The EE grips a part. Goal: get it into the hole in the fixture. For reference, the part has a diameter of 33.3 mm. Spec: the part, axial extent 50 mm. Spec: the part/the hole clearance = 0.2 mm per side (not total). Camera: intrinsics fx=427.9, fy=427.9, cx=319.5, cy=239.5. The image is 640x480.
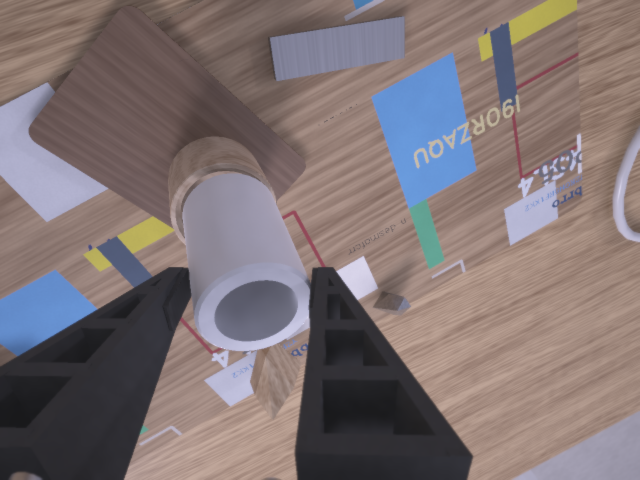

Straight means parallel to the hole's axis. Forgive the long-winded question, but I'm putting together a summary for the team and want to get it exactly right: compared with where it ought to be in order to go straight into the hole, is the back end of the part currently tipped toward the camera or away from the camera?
Away

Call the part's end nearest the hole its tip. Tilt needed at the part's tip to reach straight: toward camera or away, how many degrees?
Away, 6°

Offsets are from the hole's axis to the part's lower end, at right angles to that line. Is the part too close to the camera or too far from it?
Too close

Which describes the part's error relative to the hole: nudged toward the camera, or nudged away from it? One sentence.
It's nudged toward the camera.

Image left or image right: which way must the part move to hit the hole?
Image left

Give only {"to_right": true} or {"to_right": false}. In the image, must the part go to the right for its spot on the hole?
{"to_right": false}
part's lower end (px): (230,214)
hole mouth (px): (226,213)
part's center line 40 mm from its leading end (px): (250,288)
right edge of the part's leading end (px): (274,202)
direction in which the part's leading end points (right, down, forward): [-0.30, -0.58, 0.75]
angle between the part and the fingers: 21°
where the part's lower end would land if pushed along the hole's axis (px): (226,201)
